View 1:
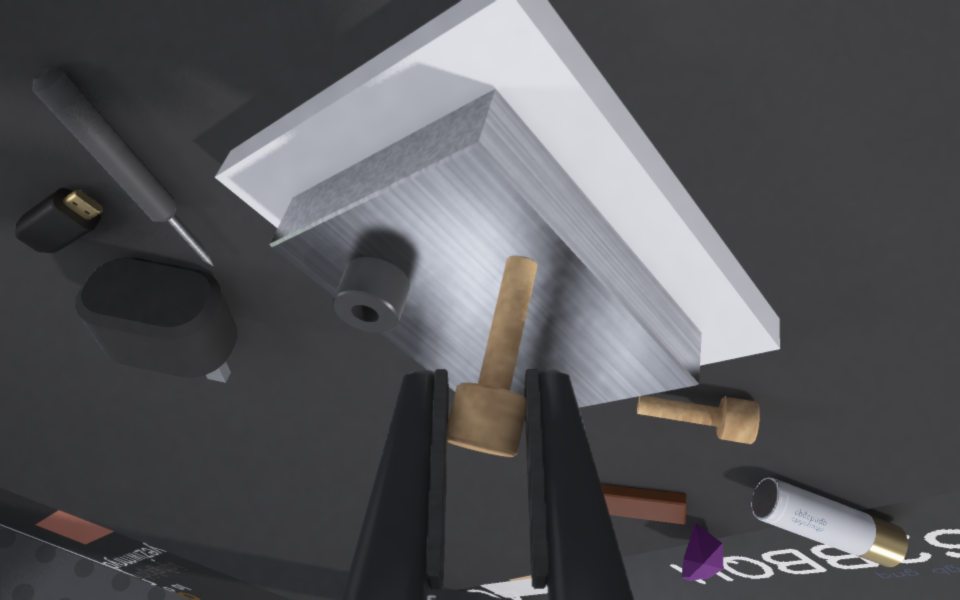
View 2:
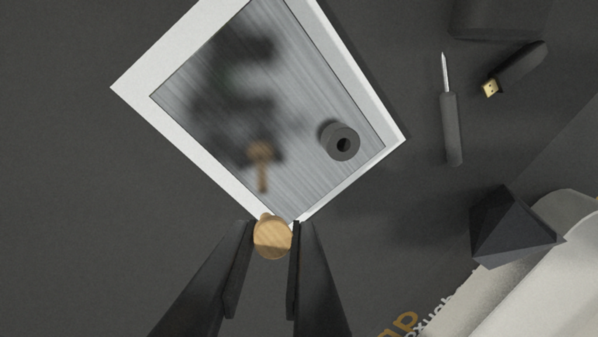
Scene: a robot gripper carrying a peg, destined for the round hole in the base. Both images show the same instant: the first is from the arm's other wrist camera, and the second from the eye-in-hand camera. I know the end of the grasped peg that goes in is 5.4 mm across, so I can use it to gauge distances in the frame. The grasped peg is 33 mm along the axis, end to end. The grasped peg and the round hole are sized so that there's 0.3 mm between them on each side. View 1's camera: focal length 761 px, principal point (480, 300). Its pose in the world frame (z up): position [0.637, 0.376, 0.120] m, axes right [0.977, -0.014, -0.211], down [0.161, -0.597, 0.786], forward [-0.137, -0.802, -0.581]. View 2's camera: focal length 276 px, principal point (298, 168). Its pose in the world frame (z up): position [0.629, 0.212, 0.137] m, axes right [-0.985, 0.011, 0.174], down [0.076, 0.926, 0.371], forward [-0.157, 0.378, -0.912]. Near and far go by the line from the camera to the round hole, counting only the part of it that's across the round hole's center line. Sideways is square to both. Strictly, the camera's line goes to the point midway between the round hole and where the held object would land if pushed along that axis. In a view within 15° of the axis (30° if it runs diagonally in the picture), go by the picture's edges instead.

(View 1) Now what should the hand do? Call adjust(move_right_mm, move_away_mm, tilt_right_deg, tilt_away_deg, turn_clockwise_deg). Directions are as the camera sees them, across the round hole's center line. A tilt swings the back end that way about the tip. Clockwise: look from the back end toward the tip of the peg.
adjust(-25.4, 36.2, -3, -20, 0)
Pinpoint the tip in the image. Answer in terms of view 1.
(522, 261)
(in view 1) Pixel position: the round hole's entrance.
(365, 313)
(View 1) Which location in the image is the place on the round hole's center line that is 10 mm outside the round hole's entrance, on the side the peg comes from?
(350, 352)
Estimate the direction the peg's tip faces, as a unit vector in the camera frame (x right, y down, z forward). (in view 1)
[0.22, -0.94, 0.26]
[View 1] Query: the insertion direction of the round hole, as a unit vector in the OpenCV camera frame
[0.21, -0.79, 0.58]
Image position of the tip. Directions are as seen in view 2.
(266, 218)
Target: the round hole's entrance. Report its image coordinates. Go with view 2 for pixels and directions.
(343, 145)
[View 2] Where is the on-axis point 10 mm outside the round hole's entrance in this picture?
(352, 152)
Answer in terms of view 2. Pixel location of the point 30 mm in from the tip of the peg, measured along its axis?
(273, 237)
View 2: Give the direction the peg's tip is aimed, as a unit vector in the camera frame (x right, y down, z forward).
[-0.19, -0.02, 0.98]
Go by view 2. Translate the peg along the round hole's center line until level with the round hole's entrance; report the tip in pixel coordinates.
(265, 214)
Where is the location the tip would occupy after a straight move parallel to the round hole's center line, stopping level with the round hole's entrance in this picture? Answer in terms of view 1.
(525, 248)
